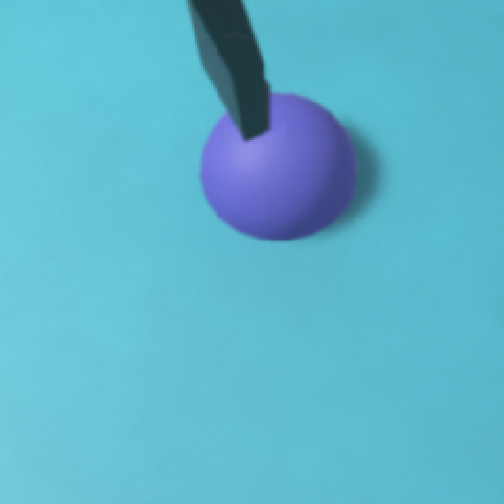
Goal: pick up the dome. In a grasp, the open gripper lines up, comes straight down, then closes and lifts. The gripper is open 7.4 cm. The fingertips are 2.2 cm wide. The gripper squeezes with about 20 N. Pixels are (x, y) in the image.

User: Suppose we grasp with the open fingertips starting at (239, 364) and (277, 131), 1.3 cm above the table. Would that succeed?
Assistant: No
